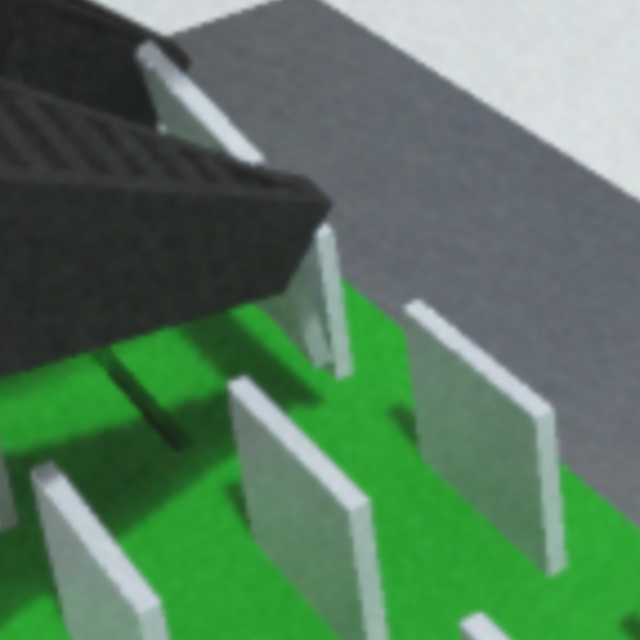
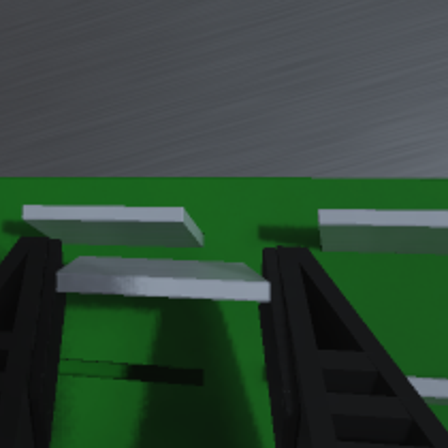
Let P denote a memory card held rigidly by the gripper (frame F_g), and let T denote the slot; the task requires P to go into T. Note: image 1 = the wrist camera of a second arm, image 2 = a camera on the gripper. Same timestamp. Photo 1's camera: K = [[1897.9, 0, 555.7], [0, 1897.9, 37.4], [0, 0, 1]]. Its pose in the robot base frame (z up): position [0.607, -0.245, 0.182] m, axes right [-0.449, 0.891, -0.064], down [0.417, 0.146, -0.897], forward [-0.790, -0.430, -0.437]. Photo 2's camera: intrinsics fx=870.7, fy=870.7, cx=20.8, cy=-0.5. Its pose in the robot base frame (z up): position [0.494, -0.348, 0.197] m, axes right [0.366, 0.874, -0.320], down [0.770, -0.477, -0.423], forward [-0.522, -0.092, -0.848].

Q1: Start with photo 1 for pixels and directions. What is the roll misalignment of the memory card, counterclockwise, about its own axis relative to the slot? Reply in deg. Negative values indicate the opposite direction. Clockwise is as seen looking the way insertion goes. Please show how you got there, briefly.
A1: Across its leading end, its midline runs from (261, 308) to (276, 298)
Matched to the slot, that would run from (261, 308) to (276, 298)
So it's rolled about 0°
=> 0
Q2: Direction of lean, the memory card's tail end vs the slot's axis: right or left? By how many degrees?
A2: left, 8°
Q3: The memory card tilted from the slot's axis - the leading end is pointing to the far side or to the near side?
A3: far side
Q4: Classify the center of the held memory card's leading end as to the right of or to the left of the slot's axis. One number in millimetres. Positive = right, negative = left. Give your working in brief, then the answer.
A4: Leading end at (269, 303), slot at (139, 396)
Gap along the axis ≈ 10.1 mm
Pushed straight in, it lands at (280, 376)
Its miss has a component of 142.4 px right
Scale that way ≈ 8.91 px/mm
Offset = 142.4 / 8.91 = 16.0 mm
=> 16.0
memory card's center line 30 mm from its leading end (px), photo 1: (200, 114)
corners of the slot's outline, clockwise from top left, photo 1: (87, 353), (106, 345), (195, 443), (175, 452)
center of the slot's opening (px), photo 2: (124, 371)
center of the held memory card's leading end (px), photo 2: (160, 266)
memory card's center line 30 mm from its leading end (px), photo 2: (160, 285)
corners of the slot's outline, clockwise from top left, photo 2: (49, 357), (204, 368), (204, 386), (48, 374)
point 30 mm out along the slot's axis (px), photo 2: (71, 356)
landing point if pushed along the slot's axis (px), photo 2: (172, 276)
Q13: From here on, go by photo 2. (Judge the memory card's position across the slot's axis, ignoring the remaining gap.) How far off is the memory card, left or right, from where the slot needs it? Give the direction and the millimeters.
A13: 8.5 mm right
